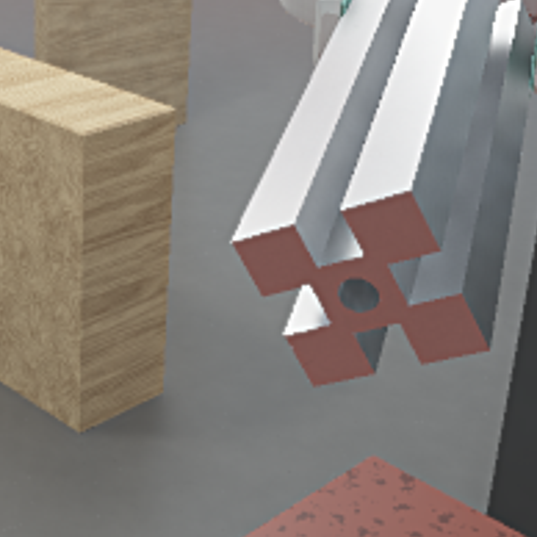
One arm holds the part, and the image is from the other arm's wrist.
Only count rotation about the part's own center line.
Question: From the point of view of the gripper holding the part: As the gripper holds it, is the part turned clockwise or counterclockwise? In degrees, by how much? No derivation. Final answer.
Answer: Clockwise, 29°

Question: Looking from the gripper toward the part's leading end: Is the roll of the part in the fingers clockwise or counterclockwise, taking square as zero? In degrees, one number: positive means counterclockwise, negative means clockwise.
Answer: -29

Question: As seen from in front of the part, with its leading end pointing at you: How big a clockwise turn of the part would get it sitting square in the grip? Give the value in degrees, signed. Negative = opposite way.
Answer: +29

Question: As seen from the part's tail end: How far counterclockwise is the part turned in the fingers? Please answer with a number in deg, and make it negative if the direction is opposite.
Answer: -29
